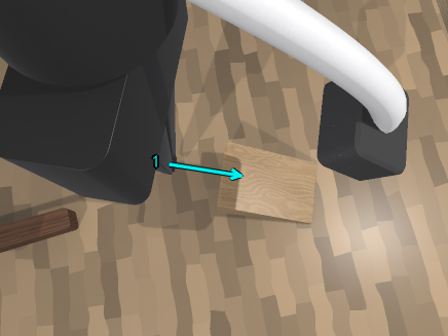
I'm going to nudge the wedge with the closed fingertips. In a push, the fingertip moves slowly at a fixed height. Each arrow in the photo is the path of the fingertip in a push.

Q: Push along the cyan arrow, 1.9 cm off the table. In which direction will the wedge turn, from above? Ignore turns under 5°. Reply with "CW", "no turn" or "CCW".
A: no turn
